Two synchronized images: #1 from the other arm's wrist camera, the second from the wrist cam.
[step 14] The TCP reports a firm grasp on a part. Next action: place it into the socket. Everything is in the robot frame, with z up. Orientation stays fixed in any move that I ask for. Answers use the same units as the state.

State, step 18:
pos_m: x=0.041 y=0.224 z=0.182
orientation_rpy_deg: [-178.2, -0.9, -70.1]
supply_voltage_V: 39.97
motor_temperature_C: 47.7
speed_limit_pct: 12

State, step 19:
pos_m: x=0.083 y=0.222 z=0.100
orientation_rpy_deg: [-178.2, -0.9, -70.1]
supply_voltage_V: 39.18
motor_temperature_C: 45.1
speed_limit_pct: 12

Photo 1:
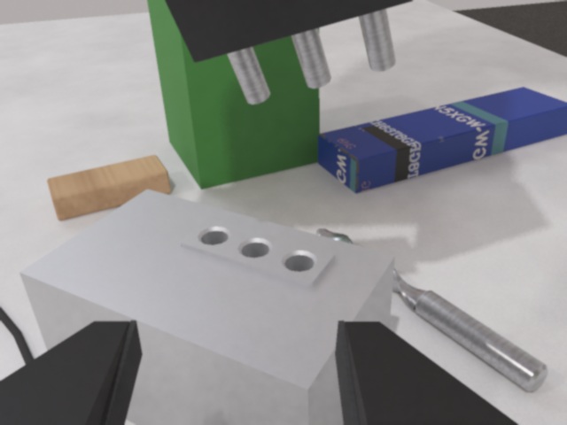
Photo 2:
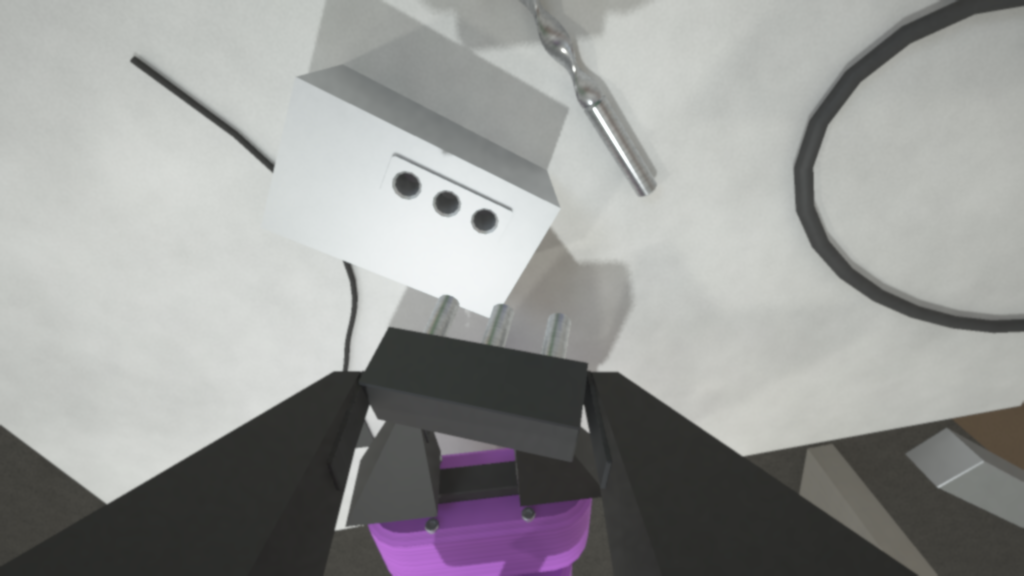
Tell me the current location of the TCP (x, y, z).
x=0.083 y=0.222 z=0.100
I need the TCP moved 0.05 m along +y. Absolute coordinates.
x=0.083 y=0.272 z=0.100
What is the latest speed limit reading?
12%
